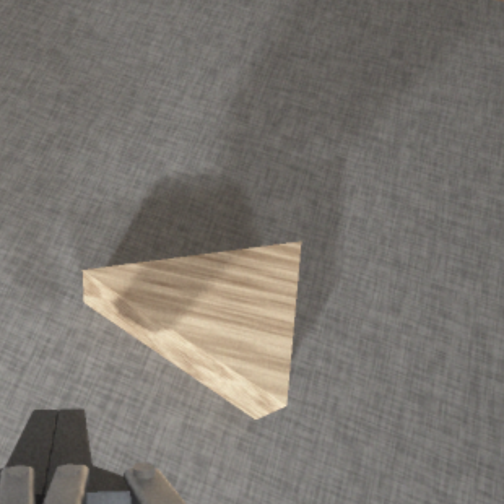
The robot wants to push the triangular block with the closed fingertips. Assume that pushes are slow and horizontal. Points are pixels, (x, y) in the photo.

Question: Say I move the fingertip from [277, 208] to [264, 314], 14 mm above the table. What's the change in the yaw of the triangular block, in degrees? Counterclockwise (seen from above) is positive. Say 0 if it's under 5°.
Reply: -41
